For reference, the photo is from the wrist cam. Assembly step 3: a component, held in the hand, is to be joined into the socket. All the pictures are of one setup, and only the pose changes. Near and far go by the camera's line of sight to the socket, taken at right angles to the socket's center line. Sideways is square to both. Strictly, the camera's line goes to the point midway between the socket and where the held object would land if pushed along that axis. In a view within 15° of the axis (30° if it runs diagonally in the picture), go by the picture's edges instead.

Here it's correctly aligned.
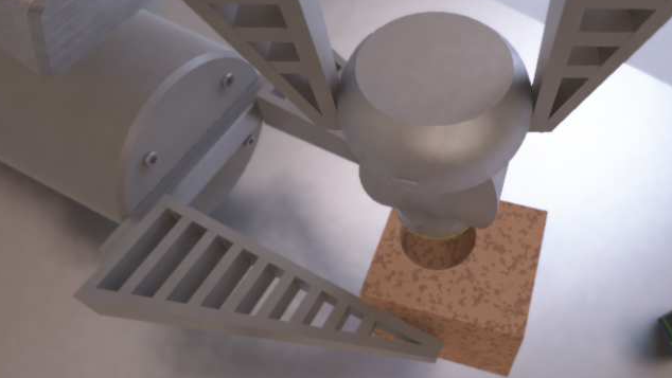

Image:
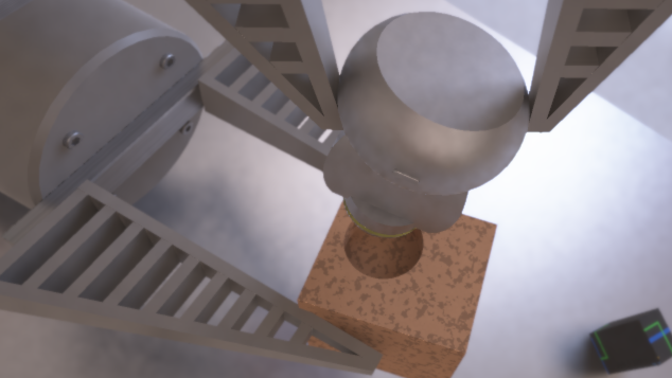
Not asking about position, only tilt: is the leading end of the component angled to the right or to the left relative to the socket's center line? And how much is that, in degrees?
12° left

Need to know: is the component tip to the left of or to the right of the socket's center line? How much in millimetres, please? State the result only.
2 mm left

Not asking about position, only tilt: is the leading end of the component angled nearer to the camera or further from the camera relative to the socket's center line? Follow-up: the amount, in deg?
0°
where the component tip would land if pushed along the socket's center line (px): [378, 228]

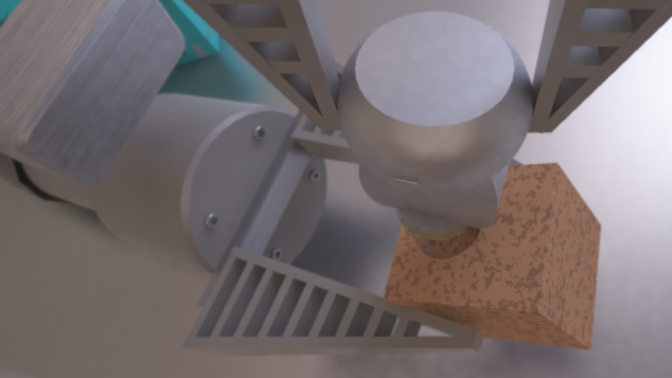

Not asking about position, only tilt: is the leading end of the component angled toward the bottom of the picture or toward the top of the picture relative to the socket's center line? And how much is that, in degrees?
22° down

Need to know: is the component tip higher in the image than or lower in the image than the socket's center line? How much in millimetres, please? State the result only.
0 mm

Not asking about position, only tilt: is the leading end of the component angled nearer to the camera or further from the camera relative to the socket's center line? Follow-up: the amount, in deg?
19° further
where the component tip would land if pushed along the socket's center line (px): [447, 220]

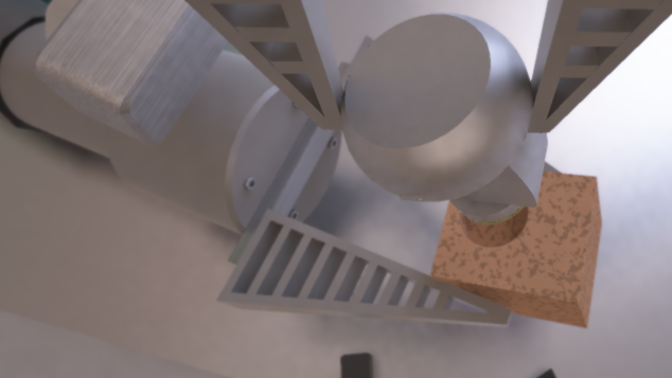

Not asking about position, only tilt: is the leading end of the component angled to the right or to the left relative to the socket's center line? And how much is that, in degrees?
4° right

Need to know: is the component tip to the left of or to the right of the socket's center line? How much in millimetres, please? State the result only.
4 mm right

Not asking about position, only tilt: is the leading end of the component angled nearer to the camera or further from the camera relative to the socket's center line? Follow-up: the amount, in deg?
2° nearer
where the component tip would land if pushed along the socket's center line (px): [513, 223]

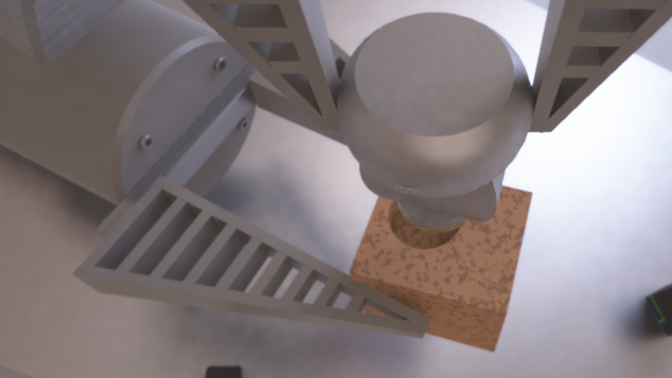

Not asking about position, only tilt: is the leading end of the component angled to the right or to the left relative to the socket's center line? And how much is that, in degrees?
0°

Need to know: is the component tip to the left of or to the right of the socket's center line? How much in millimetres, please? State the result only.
4 mm right

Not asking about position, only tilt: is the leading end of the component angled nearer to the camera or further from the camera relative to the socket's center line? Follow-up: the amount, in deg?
2° further
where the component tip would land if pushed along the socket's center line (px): [438, 225]

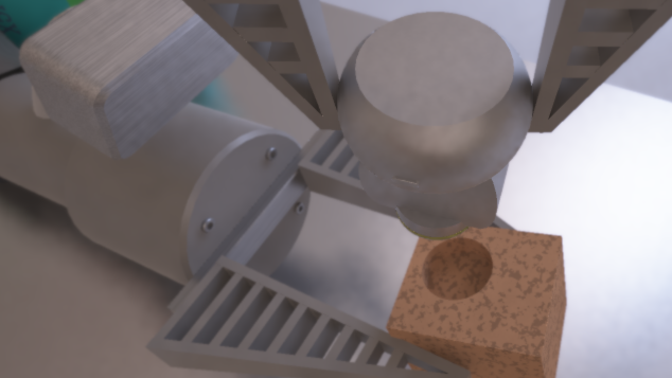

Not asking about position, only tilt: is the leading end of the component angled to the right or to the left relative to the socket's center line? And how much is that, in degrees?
9° left

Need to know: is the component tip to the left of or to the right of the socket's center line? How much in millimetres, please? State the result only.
0 mm

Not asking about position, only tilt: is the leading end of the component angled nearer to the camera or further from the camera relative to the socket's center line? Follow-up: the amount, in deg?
12° further
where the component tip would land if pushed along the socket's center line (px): [456, 267]

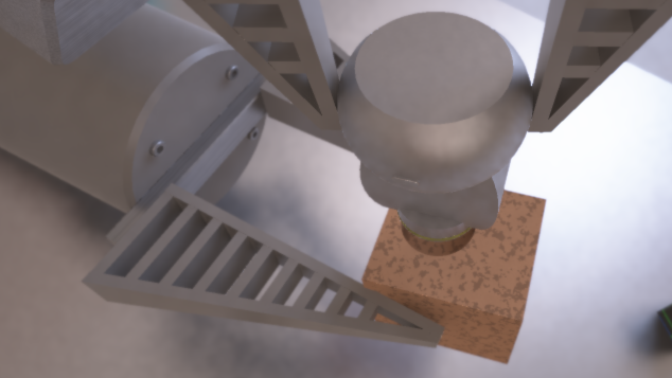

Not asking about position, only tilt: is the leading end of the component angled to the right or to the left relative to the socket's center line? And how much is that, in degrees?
0°

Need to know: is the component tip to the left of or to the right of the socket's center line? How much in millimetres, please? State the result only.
0 mm

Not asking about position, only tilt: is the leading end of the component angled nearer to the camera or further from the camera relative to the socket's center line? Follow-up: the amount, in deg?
0°
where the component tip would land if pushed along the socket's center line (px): [439, 237]

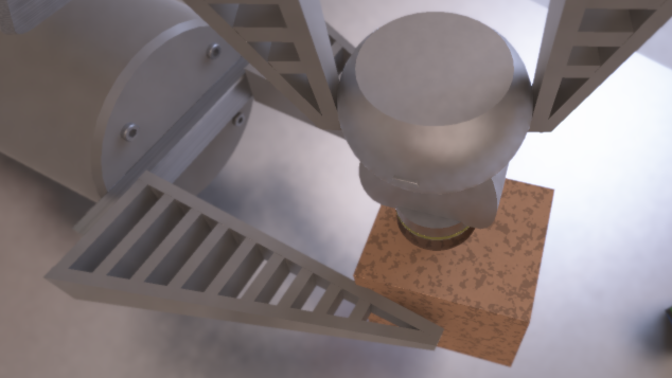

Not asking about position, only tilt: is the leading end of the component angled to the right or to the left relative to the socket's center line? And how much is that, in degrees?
0°

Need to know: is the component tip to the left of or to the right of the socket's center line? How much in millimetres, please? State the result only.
0 mm

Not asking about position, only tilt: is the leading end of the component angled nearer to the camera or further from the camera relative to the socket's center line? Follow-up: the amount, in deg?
0°
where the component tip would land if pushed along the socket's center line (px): [437, 213]
